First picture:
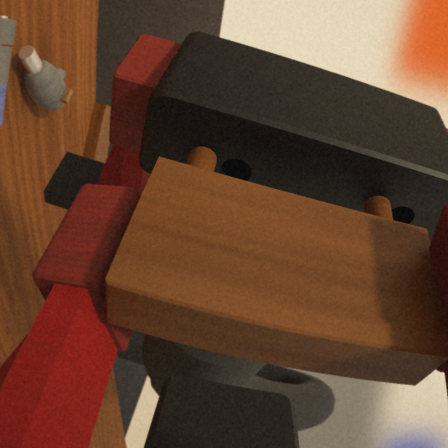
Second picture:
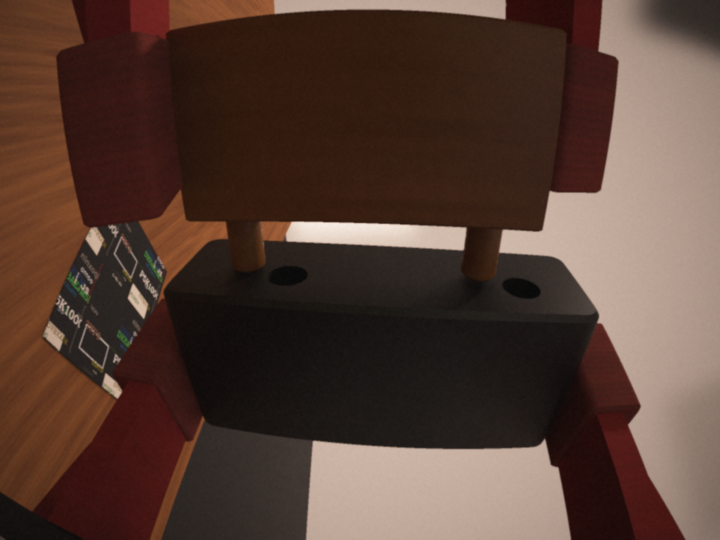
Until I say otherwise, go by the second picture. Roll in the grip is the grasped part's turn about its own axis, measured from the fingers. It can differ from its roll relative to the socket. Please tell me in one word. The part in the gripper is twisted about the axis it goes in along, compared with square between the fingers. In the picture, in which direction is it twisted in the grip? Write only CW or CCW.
CW

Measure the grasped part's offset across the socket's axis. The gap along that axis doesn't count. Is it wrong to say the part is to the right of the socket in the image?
Yes

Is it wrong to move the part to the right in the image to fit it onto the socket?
No

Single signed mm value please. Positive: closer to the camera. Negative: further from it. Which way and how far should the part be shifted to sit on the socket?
1.9

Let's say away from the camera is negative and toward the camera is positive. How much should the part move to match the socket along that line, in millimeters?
+1.9 mm
